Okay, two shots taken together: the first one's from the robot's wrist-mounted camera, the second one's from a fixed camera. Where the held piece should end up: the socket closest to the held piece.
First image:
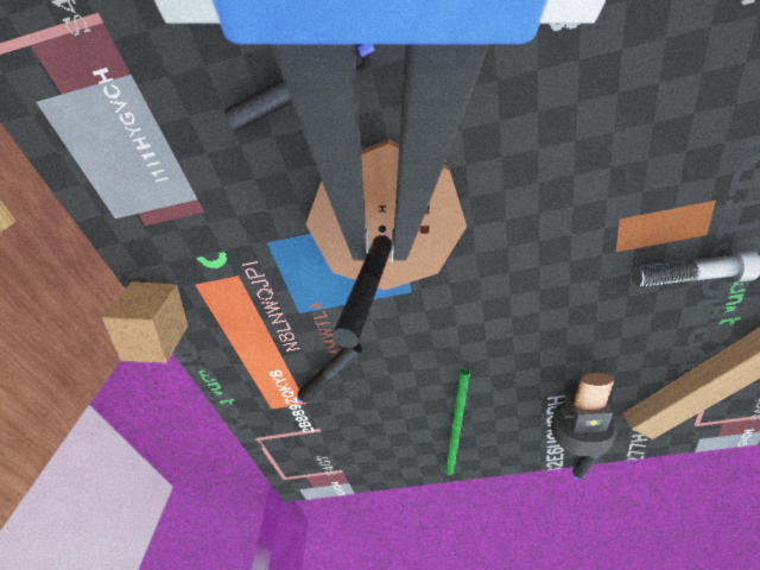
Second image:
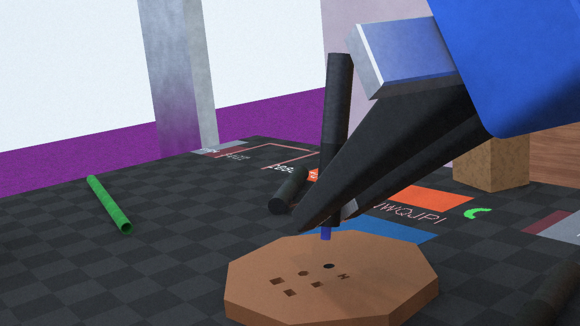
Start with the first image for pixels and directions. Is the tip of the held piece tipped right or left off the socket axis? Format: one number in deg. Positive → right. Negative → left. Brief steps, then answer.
Tip at (385, 237)
50 mm back along its center line: (359, 302)
If it were straight, that would be at (386, 299)
The difference has a component of 27.2 px left
At about 2.48 px/mm, that's 27.2 / 2.48 = 11.0 mm
Its back end leans asin(11.0 / 50) = 13° that way, so its tip points right
So: 13
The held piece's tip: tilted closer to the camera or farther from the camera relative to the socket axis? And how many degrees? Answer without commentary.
3° closer
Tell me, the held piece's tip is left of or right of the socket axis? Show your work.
Tip at (385, 237), socket at (382, 229)
Gap along the axis ≈ 12.2 mm
Pushed straight in, it lands at (384, 226)
Its miss has a component of 2.7 px right
Scale that way ≈ 1.9 px/mm
Offset = 2.7 / 1.9 = 1.4 mm
So: Right
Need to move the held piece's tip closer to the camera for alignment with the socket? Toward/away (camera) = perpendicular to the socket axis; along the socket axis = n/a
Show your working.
The first image: tip at (385, 237), socket at (382, 229)
The second image: tip at (325, 239), socket at (328, 266)
Let g be the gap along the axis, d the offset away from the first image's camera, and s the offset to the right in the first image
s ≈ 1.4 mm
In the first image it looks 4.4 mm out along the axis: 0.47 g + 0.88 d - 0.01 s = 4.4
In the second image it looks 10.2 mm out along the axis: 0.91 g + 0.36 d - 0.2 s = 10.2
Solving: g = 12.1 mm, d = -1.4 mm
So: No
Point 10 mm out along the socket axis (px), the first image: (382, 238)
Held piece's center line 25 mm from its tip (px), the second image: (330, 174)
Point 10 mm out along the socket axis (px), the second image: (326, 242)
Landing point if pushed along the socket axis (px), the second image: (327, 268)
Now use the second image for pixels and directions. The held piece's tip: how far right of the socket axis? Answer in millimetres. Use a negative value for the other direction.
-0.5
